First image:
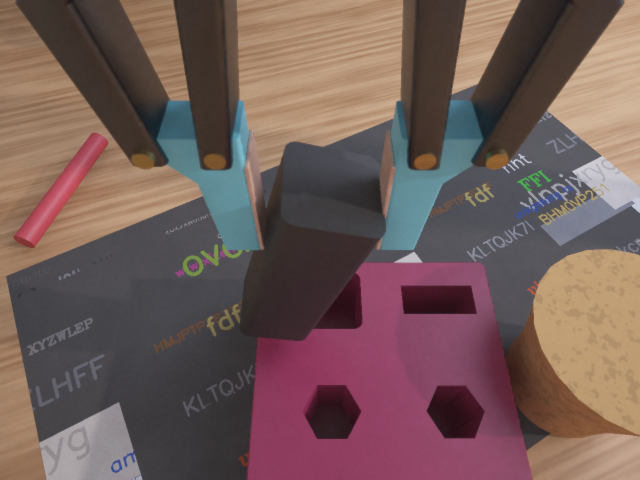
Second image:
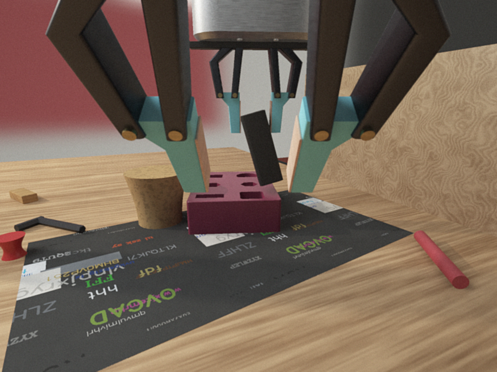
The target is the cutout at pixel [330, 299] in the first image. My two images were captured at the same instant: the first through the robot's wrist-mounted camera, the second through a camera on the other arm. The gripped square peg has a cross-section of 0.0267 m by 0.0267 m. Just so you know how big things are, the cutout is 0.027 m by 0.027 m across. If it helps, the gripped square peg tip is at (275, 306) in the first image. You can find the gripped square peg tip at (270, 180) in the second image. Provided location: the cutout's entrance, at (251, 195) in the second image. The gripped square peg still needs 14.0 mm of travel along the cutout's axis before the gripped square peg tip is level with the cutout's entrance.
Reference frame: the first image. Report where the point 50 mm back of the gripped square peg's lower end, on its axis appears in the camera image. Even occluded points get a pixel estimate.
(306, 243)
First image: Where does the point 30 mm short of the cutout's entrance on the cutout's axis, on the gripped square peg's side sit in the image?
(331, 265)
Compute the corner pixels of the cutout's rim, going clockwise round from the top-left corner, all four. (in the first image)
(300, 272), (359, 272), (363, 329), (298, 329)
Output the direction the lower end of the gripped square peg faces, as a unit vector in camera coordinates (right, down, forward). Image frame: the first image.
[-0.27, 0.51, 0.82]
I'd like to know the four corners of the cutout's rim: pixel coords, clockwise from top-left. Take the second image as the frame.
(239, 191), (262, 191), (265, 198), (240, 199)
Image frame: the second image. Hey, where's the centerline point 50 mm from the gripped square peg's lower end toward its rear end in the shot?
(258, 138)
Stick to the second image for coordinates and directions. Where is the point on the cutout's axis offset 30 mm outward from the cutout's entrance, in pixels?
(251, 169)
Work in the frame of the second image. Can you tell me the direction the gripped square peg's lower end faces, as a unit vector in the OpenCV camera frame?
[0.27, 0.92, 0.26]
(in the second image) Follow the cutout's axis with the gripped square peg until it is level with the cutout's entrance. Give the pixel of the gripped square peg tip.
(270, 192)
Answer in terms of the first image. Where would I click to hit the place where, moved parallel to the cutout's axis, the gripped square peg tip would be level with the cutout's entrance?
(278, 319)
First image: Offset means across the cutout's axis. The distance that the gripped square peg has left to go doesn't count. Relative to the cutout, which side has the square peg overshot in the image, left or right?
Left
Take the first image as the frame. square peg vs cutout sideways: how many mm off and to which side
22.8 mm, left
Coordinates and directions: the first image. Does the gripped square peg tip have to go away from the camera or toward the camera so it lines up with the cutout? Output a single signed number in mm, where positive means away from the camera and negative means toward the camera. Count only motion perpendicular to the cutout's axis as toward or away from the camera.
+7.6
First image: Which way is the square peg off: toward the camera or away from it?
Toward the camera, 7.6 mm.
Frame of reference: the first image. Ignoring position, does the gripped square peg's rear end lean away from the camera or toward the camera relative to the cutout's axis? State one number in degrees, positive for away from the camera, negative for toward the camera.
-2.2
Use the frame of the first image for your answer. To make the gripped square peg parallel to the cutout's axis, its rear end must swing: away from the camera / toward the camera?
away
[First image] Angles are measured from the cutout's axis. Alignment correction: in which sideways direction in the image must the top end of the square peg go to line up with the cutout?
Left
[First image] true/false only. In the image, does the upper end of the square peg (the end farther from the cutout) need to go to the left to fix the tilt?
true
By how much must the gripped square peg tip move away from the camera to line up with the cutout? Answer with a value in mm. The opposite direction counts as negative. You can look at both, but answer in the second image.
-11.8
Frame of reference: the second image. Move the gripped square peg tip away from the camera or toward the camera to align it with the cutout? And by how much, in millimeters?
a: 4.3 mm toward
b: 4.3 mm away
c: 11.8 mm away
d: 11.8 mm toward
d
